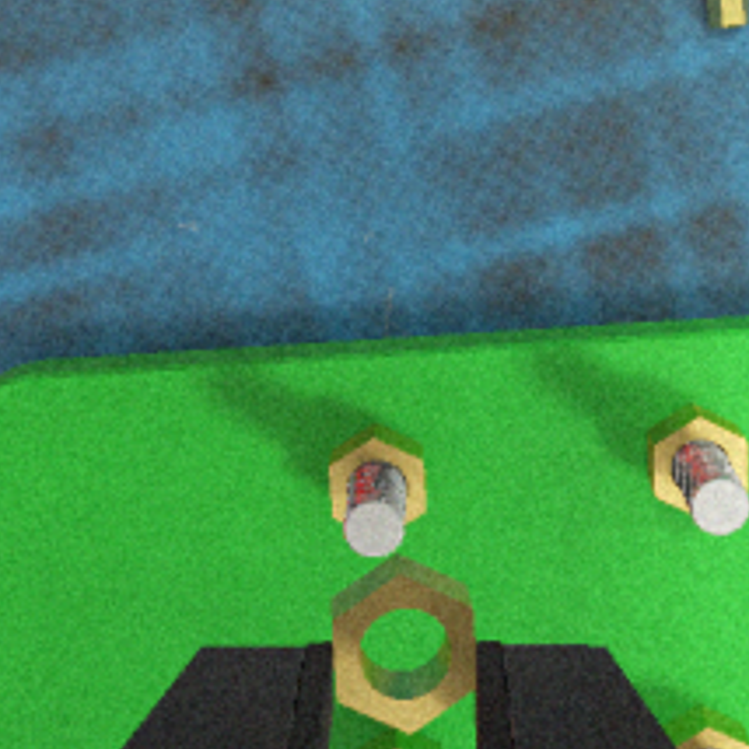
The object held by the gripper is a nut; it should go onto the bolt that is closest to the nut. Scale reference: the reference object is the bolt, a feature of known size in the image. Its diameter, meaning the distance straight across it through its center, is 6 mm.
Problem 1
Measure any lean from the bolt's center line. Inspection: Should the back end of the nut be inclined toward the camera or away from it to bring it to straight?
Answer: The back end should be inclined 8° away from the camera.
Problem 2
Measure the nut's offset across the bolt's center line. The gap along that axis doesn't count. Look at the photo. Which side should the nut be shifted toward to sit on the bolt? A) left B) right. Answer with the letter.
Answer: A
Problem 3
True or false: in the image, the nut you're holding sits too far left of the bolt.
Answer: False
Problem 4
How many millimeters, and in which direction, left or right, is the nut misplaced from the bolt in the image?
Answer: 2.9 mm, right
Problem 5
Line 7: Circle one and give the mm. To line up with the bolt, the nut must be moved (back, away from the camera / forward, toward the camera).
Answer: Back, away from the camera, 7.5 mm
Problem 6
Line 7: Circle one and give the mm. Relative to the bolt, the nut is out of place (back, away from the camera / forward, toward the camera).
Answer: Forward, toward the camera, 7.5 mm
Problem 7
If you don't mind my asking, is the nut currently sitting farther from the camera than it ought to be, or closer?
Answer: closer
